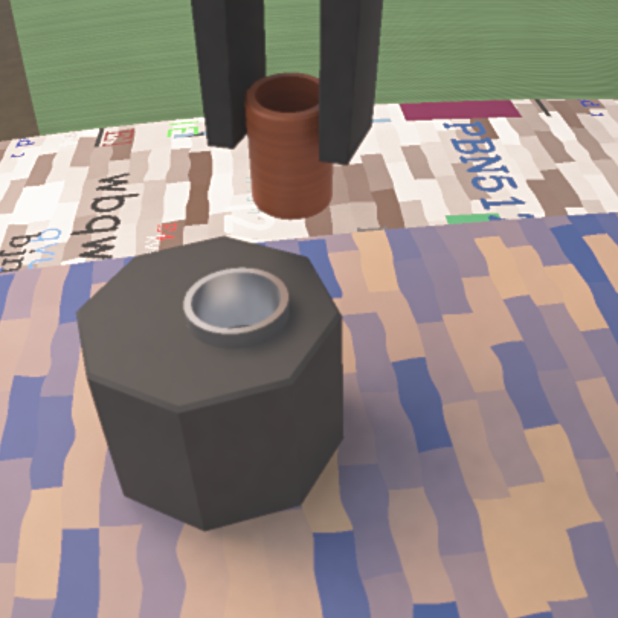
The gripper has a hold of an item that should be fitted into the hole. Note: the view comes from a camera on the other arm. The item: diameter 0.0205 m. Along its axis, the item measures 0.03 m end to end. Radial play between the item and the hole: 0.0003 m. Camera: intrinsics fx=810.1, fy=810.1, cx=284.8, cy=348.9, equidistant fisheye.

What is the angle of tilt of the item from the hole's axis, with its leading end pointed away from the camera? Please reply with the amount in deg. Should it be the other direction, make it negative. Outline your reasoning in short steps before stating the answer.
Leading end at [292, 193]
30 mm back along its center line: [289, 94]
If it were straight, that would be at [285, 84]
The difference has a component of 8.2 px closer to the camera
At about 1.7 px/mm, that's 8.2 / 1.7 = 4.8 mm
Its rear end leans asin(4.8 / 30) = 9° that way, so its leading end points farther from the camera
=> +9

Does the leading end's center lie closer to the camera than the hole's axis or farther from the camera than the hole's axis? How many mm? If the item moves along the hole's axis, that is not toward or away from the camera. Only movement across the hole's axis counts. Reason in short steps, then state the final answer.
Leading end at [292, 193], hole at [235, 299]
Gap along the axis ≈ 9.6 mm
Pushed straight in, it lands at [294, 224]
Its miss has a component of 68.7 px farther from the camera
Scale that way ≈ 2.35 px/mm
Offset = 68.7 / 2.35 = 29.2 mm
=> Farther, 29.2 mm

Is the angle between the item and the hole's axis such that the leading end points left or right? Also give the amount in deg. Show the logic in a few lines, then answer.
Leading end at [292, 193]
30 mm back along its center line: [289, 94]
If it were straight, that would be at [285, 84]
The difference has a component of 2.3 px right
At about 4.32 px/mm, that's 2.3 / 4.32 = 0.5 mm
Its rear end leans asin(0.5 / 30) = 1° that way, so its leading end points left
=> Left, 1 degree
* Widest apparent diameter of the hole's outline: 90 px
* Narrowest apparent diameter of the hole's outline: 55 px
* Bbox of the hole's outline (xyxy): [190, 272, 280, 328]
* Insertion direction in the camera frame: [0.06, 0.74, 0.67]
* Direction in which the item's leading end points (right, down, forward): [0.03, 0.63, 0.78]
